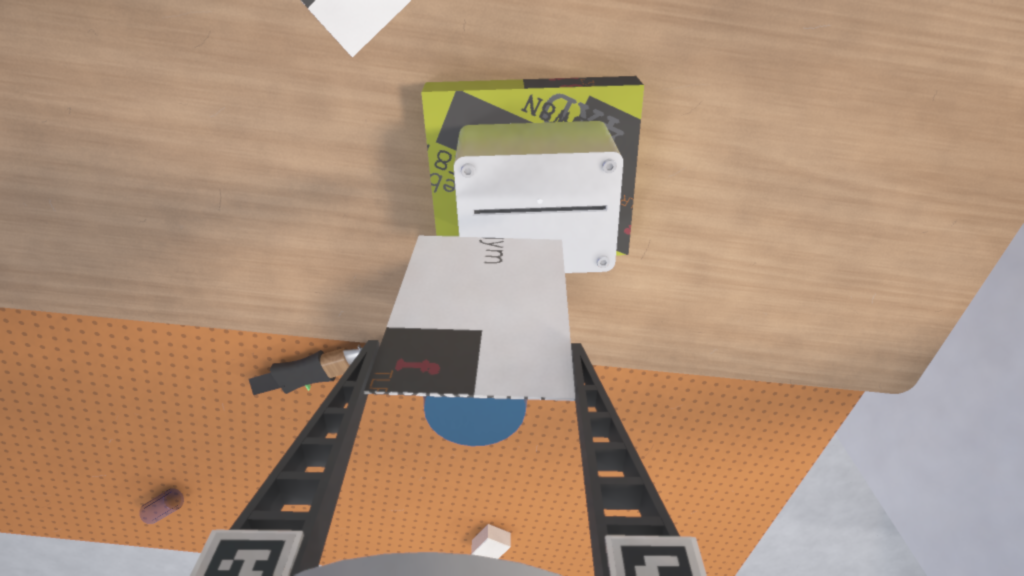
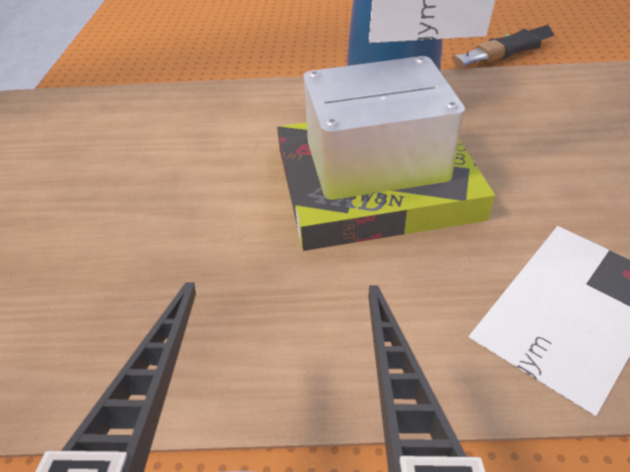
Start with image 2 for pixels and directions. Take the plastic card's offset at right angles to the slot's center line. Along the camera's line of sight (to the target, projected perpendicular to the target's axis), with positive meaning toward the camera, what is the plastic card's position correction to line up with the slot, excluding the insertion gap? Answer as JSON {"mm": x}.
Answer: {"mm": 6}
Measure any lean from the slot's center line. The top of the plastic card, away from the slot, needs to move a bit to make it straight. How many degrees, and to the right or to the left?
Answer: 3° to the left
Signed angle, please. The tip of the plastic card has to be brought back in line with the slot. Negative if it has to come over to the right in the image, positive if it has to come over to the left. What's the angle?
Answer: -3°
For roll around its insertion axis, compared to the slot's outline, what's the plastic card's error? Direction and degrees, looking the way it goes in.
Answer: Clockwise 2°
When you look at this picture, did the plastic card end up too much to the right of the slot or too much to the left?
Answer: right
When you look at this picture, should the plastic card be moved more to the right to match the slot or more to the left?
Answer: left
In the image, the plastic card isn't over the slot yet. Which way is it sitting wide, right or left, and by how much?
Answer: Right, 19 mm
